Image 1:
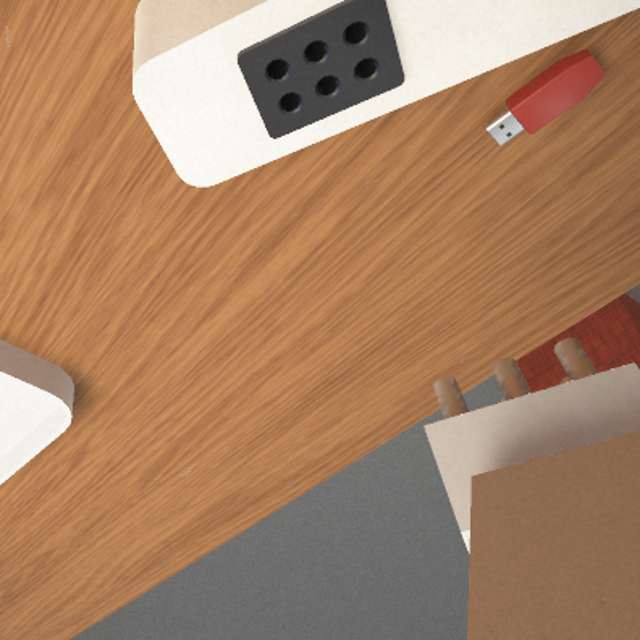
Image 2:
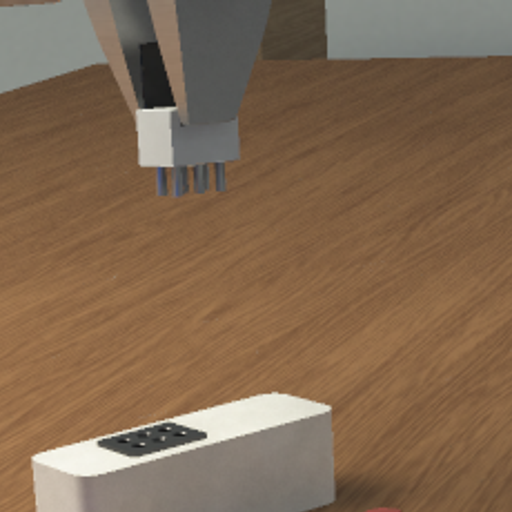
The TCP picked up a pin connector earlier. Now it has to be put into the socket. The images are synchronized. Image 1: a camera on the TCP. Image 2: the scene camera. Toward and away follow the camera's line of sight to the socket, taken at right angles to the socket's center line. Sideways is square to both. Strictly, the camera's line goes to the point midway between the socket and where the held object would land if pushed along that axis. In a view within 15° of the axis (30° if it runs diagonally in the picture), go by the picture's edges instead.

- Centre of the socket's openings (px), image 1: (321, 70)
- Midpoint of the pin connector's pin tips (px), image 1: (507, 383)
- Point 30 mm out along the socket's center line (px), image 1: (345, 158)
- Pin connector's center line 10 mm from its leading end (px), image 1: (534, 438)
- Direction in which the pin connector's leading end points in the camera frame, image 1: [-0.01, -0.73, 0.68]
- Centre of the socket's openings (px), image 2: (151, 437)
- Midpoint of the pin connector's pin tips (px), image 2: (191, 193)
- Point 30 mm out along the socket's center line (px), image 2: (145, 344)
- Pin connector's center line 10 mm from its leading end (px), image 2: (189, 159)
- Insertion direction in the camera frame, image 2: [0.06, 0.94, 0.32]
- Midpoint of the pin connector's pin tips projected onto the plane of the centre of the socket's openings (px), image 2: (207, 436)
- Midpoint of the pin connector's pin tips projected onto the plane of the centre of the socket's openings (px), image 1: (398, 95)
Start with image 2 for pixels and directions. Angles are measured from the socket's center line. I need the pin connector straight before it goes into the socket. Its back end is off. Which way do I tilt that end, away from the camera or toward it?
Toward the camera.
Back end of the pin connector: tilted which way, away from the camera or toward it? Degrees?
Away from the camera, 5°
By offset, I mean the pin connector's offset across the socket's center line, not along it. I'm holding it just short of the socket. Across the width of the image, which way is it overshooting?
To the right.
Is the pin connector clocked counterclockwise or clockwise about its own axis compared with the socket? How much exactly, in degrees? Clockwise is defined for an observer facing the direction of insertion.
0 degrees
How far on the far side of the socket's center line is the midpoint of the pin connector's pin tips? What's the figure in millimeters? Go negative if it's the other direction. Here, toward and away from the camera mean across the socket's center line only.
-3
